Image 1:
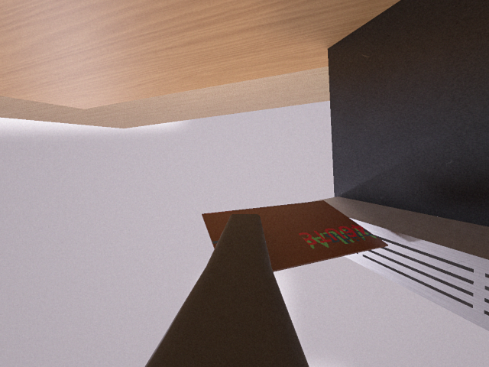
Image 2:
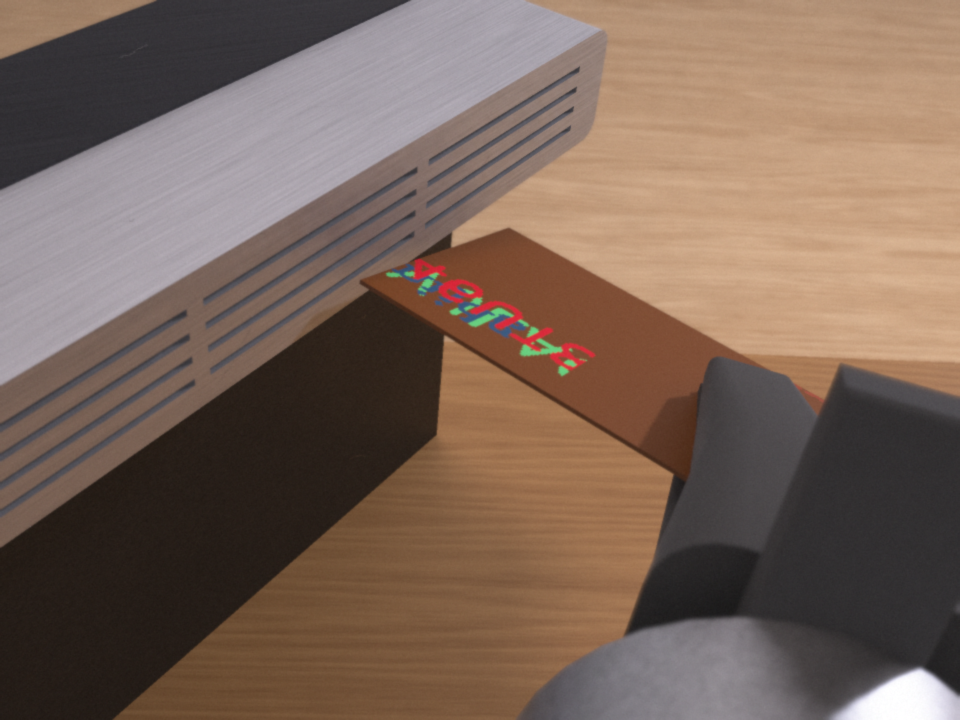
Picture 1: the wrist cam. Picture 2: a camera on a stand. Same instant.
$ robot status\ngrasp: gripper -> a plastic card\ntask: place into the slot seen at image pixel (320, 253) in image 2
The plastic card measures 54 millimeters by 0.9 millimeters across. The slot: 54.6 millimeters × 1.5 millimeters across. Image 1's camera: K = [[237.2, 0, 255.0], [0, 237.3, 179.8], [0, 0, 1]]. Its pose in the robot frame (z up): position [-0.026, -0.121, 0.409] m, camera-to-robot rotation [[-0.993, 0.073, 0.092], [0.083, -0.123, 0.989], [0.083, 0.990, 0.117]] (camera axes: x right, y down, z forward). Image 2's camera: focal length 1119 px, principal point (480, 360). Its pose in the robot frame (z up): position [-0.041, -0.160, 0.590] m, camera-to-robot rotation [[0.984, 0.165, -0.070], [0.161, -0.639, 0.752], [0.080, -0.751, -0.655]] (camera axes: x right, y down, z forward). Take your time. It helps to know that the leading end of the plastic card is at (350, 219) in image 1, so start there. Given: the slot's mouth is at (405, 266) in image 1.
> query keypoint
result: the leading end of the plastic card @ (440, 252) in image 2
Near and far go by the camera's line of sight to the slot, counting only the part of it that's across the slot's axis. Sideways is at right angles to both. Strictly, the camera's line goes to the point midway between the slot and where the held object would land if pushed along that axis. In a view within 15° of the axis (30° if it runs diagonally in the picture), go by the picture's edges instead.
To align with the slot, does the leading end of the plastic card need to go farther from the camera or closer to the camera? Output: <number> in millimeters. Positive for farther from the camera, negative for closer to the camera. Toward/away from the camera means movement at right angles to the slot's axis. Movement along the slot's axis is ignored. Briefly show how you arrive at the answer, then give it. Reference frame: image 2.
Image 2: leading end at (440, 252), slot at (320, 253)
Image 1: leading end at (350, 219), slot at (405, 266)
Let g be the gap along the axis, d the offset away from image 2's camera, and s the offset downward in image 2
s ≈ -10.6 mm
In image 2 it looks 21.4 mm out along the axis: 0.83 g + 0.55 d + 0.02 s = 21.4
In image 1 it looks -33.5 mm across the axis (down is positive): -0.99 d - 0.15 s = -33.5
Solving: g = 2.6 mm, d = 35.4 mm
=> -35.4

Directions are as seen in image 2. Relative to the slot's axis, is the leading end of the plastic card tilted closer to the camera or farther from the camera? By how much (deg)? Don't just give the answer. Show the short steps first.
If it were straight, the plastic card would be seen about 62° from end-on
It's seen about 64° from end-on
Its tail end leans 64 - 62 = 2° farther from the camera, so its leading end points closer to the camera
=> 2 degrees closer

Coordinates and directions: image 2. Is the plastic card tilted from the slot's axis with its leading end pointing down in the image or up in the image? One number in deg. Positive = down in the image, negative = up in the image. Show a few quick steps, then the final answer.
Leading end at (440, 252)
50 mm back along its center line: (647, 371)
If it were straight, that would be at (651, 358)
The difference has a component of 12.7 px down in the image
At about 5.33 px/mm, that's 12.7 / 5.33 = 2.4 mm
Its tail end leans asin(2.4 / 50) = 3° that way, so its leading end points up in the image
=> -3

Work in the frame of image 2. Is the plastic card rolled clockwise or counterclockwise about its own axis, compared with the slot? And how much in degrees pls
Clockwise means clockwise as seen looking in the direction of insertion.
16 degrees clockwise

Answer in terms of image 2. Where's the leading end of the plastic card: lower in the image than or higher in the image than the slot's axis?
Higher

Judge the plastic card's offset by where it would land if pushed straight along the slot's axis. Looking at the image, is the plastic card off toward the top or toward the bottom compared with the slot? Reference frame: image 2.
It's off toward the top of the image.
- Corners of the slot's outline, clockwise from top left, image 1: (363, 246), (470, 291), (470, 295), (363, 249)
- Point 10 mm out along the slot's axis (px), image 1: (391, 271)
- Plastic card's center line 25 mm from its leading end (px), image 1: (317, 224)
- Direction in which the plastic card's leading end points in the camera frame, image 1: [0.93, -0.06, 0.37]
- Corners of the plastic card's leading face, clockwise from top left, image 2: (364, 277), (505, 227), (503, 231), (362, 281)
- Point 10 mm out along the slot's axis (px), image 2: (363, 275)
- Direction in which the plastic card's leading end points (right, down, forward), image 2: [-0.80, -0.48, 0.36]
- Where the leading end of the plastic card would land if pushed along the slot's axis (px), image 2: (430, 247)
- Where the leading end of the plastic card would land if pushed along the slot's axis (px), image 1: (354, 218)
